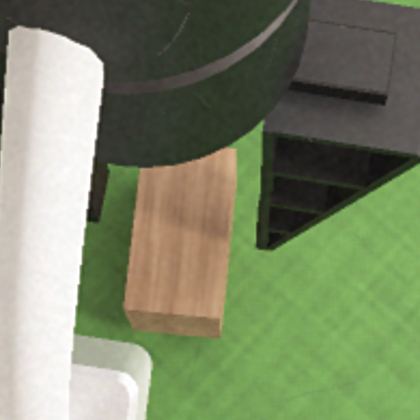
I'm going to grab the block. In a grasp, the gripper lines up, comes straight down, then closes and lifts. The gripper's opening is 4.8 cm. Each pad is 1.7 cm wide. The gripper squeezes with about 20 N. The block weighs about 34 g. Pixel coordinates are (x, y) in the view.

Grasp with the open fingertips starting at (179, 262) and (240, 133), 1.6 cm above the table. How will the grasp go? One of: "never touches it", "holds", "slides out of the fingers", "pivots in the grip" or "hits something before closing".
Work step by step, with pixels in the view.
Way in: a finger hits the block at (151, 236).
Answer: hits something before closing
